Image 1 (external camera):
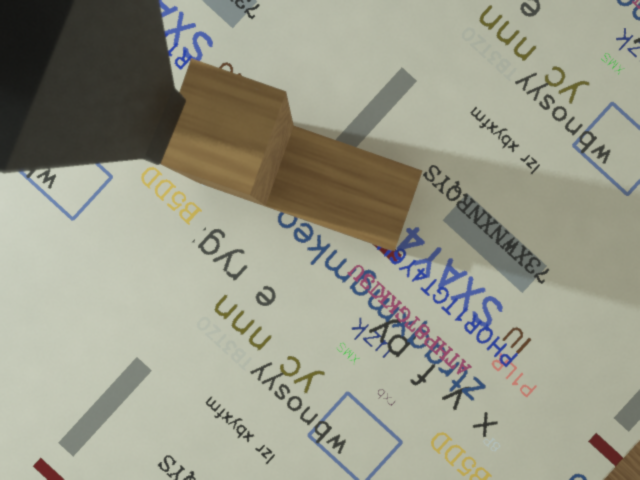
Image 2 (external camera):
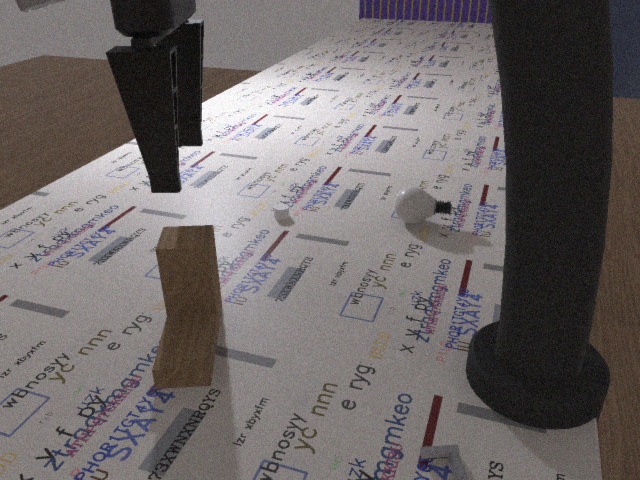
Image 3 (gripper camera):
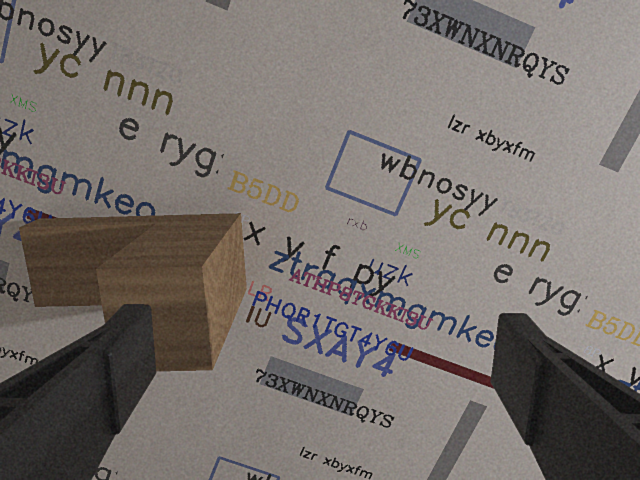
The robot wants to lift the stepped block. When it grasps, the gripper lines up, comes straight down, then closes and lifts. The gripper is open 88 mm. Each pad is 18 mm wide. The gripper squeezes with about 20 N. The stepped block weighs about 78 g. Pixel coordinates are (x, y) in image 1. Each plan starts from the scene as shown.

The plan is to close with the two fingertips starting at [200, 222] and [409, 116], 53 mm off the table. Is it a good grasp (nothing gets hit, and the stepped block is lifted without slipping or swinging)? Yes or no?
No

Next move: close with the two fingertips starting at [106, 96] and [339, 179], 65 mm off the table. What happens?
It's held firmly, and lifts cleanly.

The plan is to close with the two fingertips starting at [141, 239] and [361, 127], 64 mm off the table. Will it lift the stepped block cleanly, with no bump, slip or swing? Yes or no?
No

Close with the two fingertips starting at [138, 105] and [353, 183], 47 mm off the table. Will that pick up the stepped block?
Yes

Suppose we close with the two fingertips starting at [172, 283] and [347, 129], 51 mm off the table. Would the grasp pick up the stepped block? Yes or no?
No

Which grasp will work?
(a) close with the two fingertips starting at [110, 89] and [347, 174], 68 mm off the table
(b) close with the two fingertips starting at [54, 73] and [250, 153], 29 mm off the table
(a)
